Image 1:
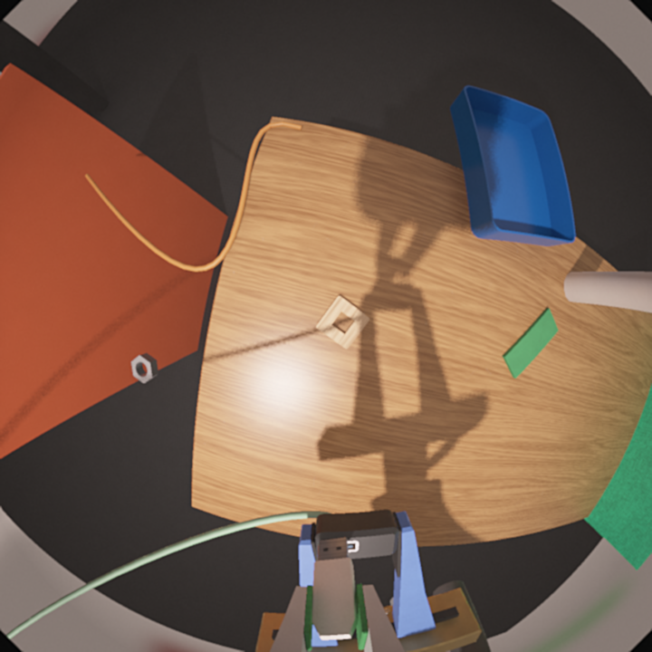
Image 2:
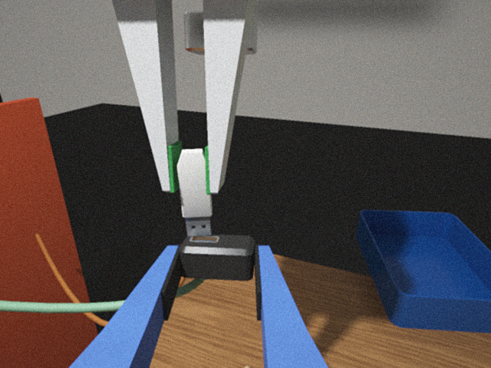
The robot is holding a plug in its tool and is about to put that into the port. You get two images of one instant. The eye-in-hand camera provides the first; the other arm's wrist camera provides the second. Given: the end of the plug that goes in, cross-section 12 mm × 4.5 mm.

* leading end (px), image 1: (333, 541)
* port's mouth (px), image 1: (341, 547)
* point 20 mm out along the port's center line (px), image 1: (343, 580)
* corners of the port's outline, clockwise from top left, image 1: (326, 543), (356, 542), (355, 549), (327, 551)
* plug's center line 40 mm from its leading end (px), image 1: (335, 624)
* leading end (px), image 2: (199, 233)
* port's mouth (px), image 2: (204, 238)
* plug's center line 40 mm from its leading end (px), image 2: (193, 161)
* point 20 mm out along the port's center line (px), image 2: (203, 201)
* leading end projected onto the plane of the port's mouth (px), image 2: (199, 234)
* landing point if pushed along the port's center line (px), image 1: (333, 540)
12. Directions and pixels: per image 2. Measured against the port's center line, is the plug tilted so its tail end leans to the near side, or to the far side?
near side
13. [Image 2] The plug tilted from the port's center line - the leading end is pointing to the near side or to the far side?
far side
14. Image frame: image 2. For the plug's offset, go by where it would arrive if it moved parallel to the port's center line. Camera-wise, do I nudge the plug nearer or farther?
nearer
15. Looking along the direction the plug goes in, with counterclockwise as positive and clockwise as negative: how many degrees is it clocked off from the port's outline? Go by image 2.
9°
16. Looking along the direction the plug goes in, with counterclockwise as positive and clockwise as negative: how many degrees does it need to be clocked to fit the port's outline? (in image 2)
-9°
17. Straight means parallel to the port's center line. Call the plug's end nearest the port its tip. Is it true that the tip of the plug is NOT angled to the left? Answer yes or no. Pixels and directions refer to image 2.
yes
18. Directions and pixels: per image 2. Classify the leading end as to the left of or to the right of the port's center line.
left
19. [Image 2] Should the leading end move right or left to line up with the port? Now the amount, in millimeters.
right, 2.4 mm
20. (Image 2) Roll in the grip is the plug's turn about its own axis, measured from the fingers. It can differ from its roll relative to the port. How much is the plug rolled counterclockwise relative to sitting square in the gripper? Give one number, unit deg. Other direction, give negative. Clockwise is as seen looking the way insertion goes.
11
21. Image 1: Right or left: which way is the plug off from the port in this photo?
It's off to the left.
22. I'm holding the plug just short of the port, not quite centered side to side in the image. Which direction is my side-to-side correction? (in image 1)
Rightward.
